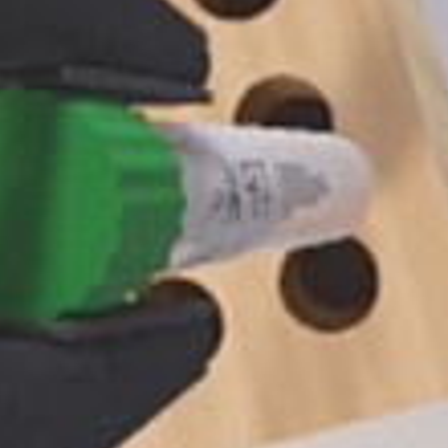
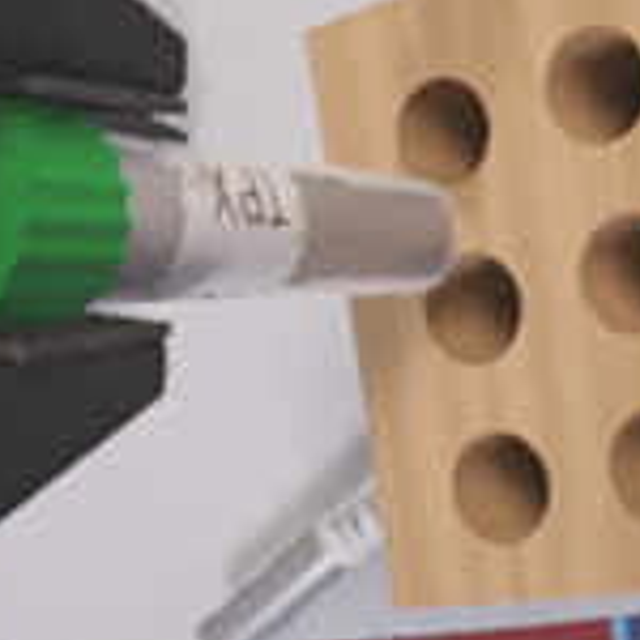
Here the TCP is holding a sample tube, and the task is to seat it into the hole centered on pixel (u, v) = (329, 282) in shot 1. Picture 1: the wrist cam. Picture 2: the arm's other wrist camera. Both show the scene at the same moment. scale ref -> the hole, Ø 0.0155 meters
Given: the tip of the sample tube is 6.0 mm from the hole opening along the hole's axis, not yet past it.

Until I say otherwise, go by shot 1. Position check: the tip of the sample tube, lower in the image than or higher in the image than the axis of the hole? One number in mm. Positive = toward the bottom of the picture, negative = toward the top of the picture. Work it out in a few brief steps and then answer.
Tip at (325, 187), hole at (329, 282)
Gap along the axis ≈ 6.0 mm
Pushed straight in, it lands at (327, 187)
Its miss has a component of 94.5 px toward the top of the picture
Scale that way ≈ 6.78 px/mm
Offset = 94.5 / 6.78 = 13.9 mm
Final answer: -13.9
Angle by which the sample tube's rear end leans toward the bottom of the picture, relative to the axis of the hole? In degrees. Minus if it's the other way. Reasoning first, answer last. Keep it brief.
Tip at (325, 187)
50 mm back along its center line: (207, 194)
If it were straight, that would be at (298, 182)
The difference has a component of 11.3 px toward the bottom of the picture
At about 9.37 px/mm, that's 11.3 / 9.37 = 1.2 mm
Its rear end leans asin(1.2 / 50) = 1° that way, so its tip points toward the top of the picture
Final answer: 1
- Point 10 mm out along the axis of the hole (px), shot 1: (325, 286)
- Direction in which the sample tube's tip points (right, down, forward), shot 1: [0.40, -0.03, 0.92]
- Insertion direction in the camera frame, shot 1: [0.21, 0.00, 0.98]
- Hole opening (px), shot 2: (442, 133)
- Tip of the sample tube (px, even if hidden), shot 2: (412, 235)
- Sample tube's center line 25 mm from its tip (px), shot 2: (331, 231)
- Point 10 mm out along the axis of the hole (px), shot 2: (400, 127)
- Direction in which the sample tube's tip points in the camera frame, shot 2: [0.58, 0.03, 0.81]
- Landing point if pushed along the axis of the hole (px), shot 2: (436, 235)
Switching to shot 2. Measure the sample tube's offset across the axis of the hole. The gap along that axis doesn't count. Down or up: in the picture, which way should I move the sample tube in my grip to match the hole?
up
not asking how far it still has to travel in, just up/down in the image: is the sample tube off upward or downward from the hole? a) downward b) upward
a
